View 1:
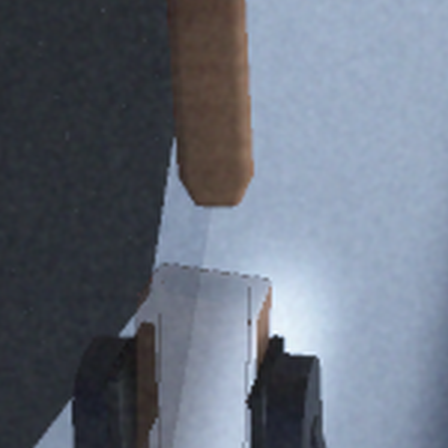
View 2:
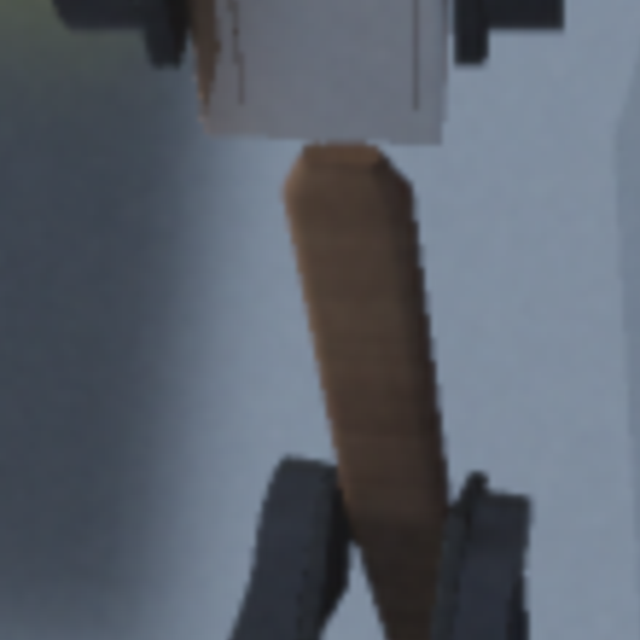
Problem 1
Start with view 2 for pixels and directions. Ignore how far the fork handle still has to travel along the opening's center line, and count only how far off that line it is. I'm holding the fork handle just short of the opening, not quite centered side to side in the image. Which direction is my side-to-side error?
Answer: Rightward.
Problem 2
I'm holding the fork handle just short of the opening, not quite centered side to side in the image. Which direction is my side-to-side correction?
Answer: Leftward.
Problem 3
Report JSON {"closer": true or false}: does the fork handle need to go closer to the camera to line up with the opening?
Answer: {"closer": true}
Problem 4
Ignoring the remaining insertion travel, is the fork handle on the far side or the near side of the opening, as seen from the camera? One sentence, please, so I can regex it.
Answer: It is on the far side.
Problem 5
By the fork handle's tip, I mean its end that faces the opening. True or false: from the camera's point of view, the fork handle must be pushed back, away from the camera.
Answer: False
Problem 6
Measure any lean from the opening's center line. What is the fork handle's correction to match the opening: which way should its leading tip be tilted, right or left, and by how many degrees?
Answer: Right, 5 degrees
